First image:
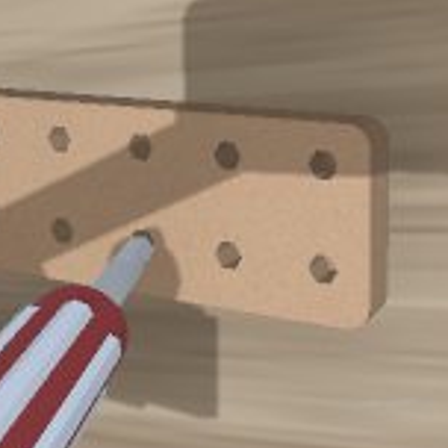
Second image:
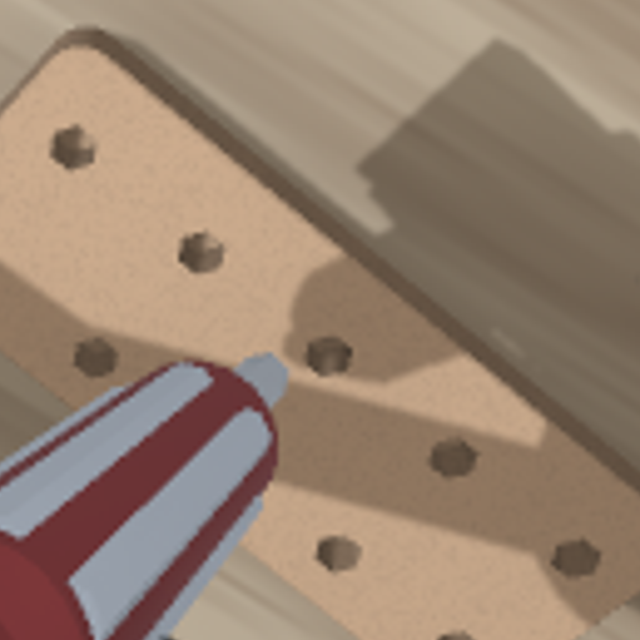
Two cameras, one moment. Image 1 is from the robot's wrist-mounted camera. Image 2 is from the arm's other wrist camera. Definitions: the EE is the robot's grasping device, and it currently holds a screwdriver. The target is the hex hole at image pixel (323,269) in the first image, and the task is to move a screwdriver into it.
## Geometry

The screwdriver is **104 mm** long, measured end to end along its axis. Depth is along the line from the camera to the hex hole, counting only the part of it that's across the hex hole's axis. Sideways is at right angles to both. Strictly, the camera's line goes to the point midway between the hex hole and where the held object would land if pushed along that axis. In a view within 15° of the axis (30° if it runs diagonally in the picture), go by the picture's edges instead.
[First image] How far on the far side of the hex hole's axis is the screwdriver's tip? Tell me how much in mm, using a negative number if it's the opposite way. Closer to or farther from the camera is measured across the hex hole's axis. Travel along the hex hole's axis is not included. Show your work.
The first image: leading end at (139, 249), hex hole at (323, 269)
The second image: leading end at (266, 375), hex hole at (73, 148)
Let g be the gap along the axis, d the offset away from the first image's camera, and s the offset downward in the first image
s ≈ -22.6 mm
In the first image it looks 28.3 mm out along the axis: 0.52 g + 0.85 d + 0.1 s = 28.3
In the second image it looks 30.6 mm across the axis (right is positive): 1.0 d - 0.1 s = 30.6
Solving: g = 12.4 mm, d = 28.3 mm
=> 28.3
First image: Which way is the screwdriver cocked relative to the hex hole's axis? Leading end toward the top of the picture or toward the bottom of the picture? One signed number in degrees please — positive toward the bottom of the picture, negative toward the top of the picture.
-14
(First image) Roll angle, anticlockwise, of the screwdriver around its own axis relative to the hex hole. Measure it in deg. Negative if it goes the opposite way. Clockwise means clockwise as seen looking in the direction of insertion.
0
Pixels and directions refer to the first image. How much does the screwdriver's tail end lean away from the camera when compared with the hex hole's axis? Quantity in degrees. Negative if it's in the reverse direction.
-16
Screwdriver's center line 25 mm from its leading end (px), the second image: (222, 415)
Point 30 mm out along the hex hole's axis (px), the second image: (52, 235)
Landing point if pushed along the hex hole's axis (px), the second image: (262, 332)
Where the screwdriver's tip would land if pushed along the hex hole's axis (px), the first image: (174, 232)
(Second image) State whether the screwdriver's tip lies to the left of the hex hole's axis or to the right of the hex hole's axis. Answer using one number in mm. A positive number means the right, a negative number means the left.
26.2
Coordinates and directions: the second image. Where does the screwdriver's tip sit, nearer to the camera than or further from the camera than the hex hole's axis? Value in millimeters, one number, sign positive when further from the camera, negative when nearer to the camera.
25.4
